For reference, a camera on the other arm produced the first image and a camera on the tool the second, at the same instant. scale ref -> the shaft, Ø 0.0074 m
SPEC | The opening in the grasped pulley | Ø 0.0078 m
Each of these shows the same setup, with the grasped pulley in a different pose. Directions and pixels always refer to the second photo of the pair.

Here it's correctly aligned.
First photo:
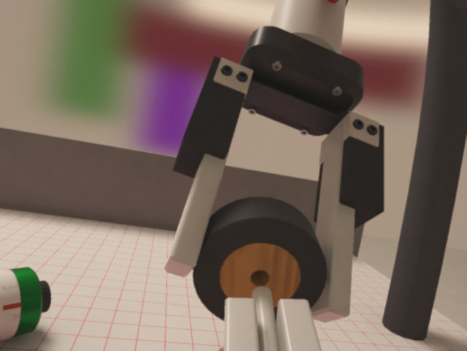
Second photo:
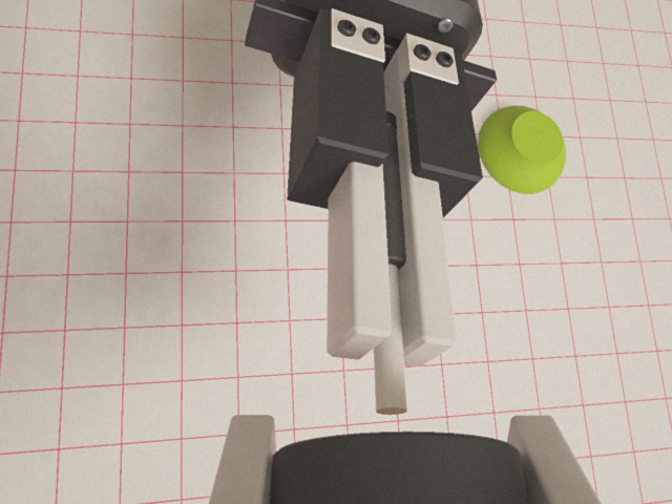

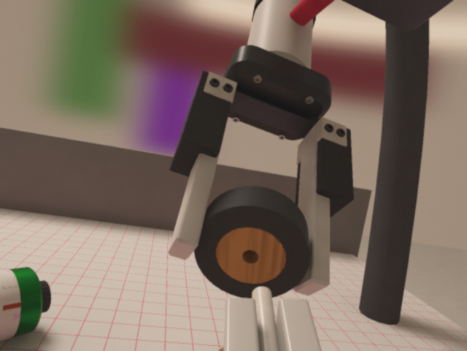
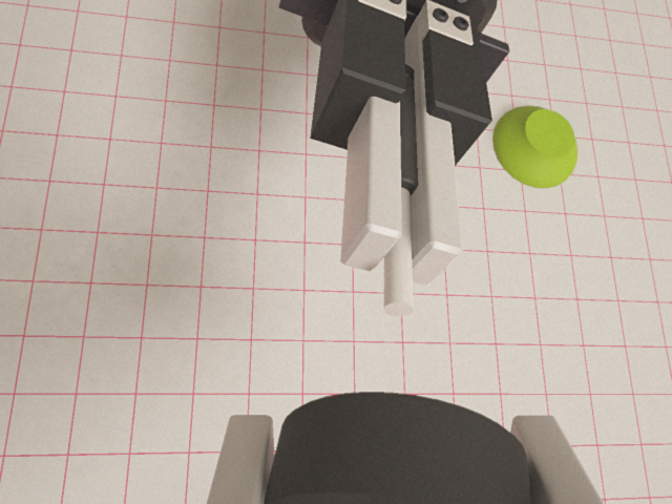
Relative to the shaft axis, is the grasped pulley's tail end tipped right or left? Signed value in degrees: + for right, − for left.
-5
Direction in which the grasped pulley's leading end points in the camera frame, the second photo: [0.16, -0.74, 0.66]

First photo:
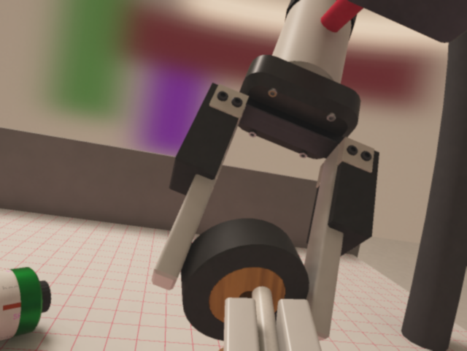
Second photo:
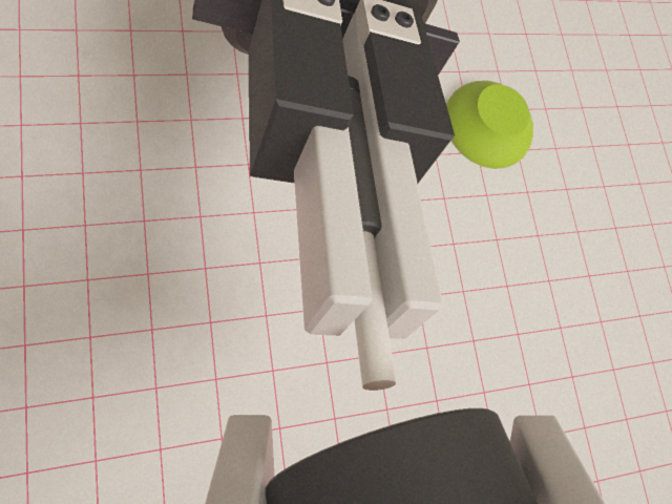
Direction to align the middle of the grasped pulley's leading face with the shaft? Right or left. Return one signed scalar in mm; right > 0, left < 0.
1.3
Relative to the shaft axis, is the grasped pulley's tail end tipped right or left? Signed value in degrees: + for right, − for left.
11
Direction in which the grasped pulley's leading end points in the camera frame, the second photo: [-0.28, -0.82, 0.51]

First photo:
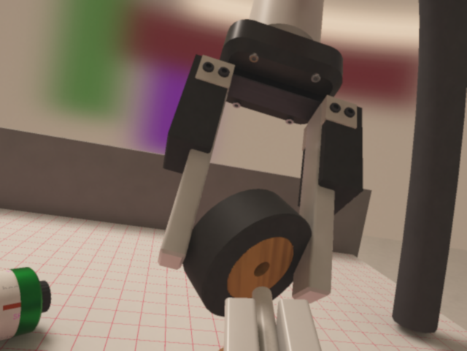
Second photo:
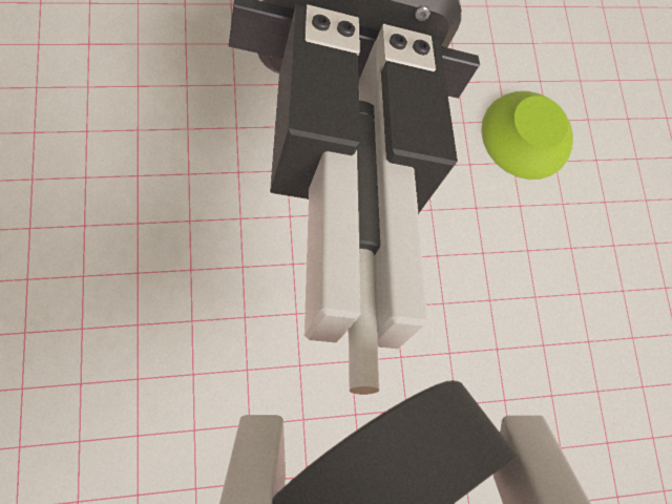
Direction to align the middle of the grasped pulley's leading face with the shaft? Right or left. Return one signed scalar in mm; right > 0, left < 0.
0.6
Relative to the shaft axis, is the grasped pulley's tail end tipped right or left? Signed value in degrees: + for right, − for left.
32
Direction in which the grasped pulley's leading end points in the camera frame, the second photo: [-0.53, -0.72, 0.45]

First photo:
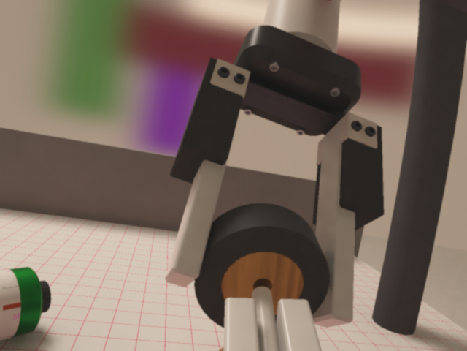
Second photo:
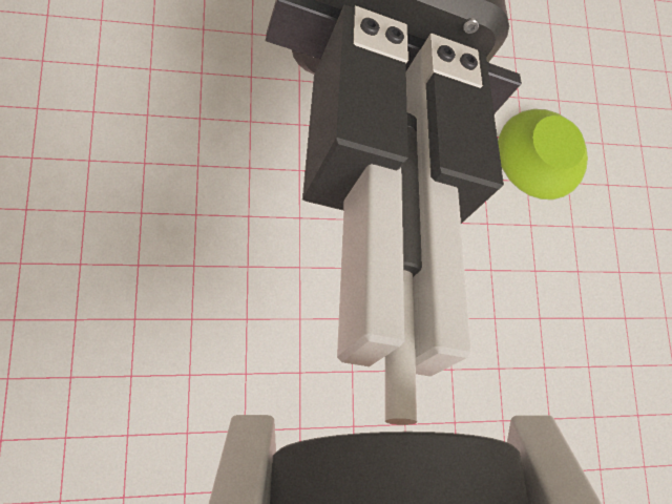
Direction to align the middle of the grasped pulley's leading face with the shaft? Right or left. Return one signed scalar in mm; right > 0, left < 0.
1.7
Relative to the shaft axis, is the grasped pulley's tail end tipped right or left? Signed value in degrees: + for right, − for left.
3
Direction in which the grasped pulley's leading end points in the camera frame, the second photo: [0.00, -0.87, 0.50]

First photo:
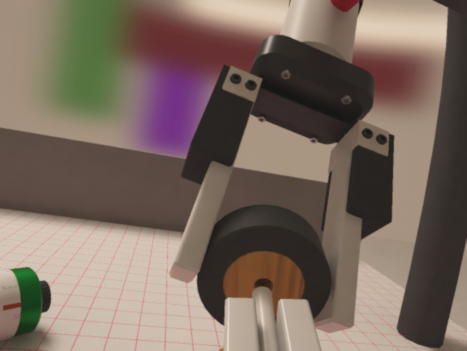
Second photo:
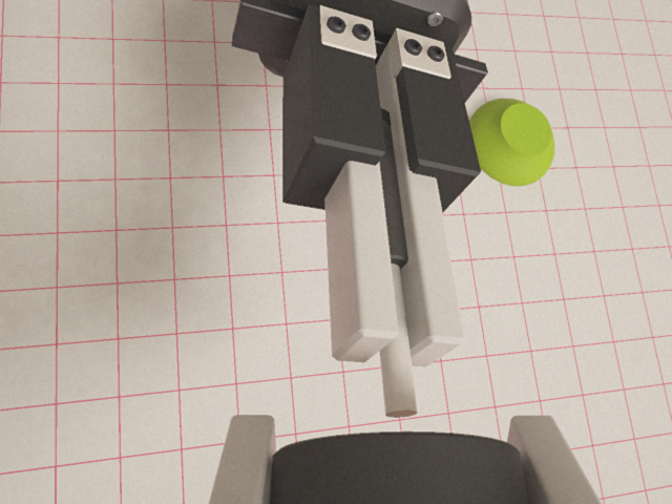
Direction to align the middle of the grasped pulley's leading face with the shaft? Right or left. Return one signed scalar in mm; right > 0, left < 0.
2.7
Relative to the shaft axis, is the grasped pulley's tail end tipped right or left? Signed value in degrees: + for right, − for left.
-3
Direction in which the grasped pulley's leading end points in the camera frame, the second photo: [0.00, -0.87, 0.50]
